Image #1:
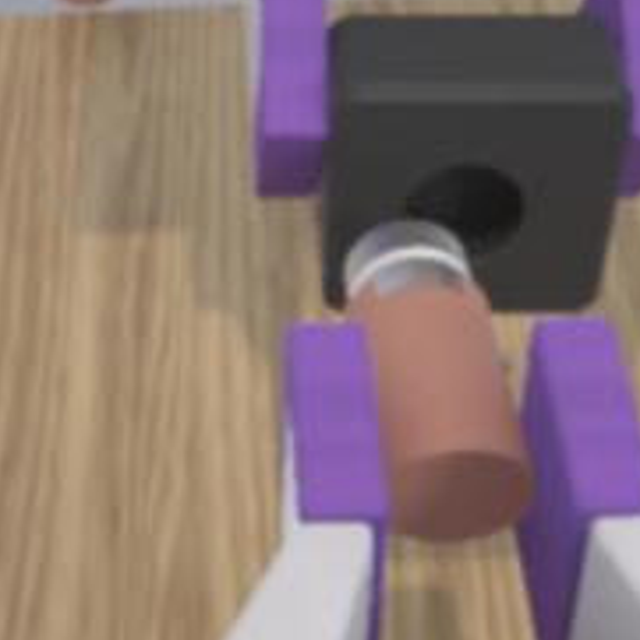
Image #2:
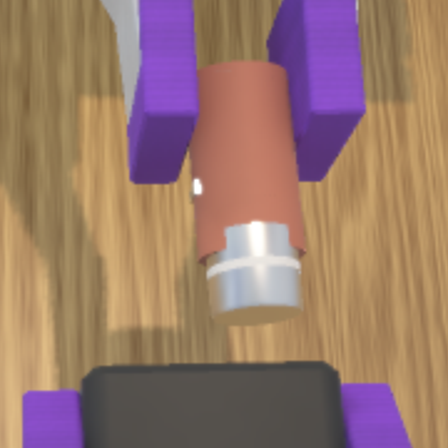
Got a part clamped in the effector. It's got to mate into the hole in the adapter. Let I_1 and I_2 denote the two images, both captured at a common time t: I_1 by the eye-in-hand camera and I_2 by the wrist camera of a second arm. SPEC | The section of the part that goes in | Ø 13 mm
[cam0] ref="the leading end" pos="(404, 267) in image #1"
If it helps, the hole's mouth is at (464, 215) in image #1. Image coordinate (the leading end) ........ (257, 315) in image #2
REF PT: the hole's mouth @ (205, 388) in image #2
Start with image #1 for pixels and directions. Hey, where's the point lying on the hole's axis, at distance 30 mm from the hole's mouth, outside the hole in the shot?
(501, 395)
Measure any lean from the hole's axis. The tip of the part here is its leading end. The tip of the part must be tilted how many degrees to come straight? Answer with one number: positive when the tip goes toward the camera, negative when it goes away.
+2°
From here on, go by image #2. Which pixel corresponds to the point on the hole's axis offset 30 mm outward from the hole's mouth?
(194, 185)
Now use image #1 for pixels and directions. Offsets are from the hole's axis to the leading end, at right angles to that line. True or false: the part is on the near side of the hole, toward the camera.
True
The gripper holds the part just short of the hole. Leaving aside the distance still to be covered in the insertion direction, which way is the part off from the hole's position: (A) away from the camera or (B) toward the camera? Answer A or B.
B
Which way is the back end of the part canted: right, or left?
It's canted right.
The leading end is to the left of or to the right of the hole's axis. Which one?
Left
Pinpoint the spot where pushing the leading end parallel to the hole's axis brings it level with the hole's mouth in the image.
(395, 211)
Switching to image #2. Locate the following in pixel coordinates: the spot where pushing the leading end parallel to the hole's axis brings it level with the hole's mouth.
(262, 386)
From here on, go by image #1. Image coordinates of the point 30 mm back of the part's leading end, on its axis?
(446, 455)
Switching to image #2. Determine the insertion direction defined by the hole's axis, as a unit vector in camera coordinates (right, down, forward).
[0.03, 0.97, -0.24]
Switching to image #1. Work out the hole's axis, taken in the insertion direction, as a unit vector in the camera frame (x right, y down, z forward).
[-0.03, -0.64, 0.77]
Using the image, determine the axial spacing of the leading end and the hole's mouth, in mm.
10.1 mm
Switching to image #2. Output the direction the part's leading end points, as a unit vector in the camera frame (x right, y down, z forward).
[0.06, 0.98, -0.20]
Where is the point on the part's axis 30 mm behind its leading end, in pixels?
(238, 115)
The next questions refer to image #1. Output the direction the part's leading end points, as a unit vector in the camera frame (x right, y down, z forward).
[-0.07, -0.61, 0.79]
